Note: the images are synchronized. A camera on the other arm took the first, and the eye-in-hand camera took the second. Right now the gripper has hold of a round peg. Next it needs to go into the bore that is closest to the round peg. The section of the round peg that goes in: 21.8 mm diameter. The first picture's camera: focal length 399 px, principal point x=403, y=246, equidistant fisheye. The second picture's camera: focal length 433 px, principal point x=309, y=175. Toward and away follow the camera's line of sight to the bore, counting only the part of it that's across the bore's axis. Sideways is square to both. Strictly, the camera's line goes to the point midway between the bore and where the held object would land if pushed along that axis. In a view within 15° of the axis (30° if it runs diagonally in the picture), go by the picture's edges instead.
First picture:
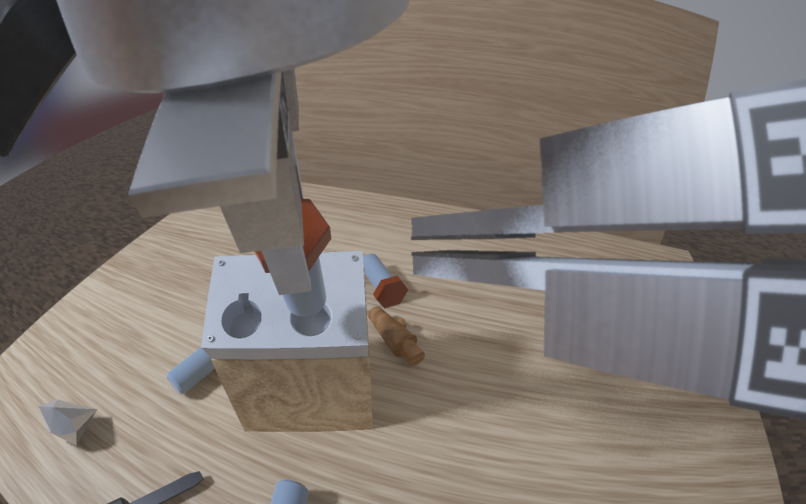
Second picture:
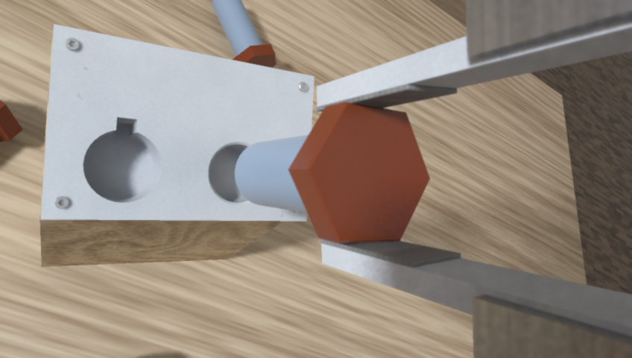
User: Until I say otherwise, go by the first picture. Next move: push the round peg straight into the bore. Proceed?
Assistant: Yes. It's lined up and straight, so slide it straight in.
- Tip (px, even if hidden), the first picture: x=306, y=299
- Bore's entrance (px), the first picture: x=311, y=316
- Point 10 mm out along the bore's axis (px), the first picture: x=308, y=309
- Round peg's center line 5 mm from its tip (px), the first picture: x=304, y=294
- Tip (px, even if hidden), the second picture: x=262, y=173
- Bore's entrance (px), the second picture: x=239, y=173
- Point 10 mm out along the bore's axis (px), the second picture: x=248, y=173
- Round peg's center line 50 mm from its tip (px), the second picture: x=345, y=174
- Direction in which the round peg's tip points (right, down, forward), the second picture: [-0.50, -0.01, 0.87]
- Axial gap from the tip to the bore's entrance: 22.3 mm
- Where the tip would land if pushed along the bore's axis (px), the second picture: x=239, y=173
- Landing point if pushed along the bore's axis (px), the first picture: x=311, y=316
